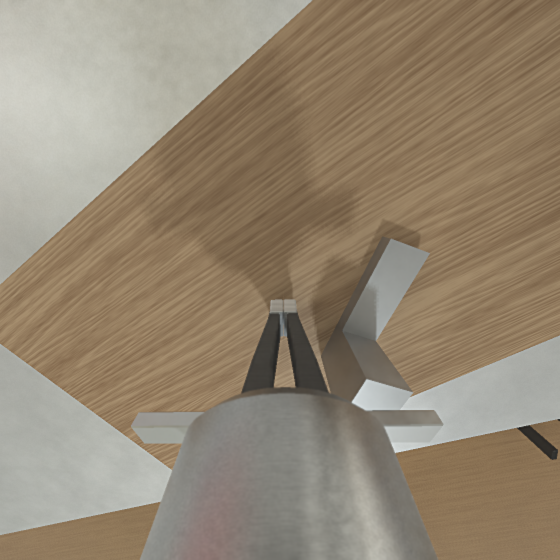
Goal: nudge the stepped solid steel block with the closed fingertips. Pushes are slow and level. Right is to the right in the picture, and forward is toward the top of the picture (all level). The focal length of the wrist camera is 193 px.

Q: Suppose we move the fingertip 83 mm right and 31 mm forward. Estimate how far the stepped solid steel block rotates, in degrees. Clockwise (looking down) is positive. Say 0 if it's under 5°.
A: 28
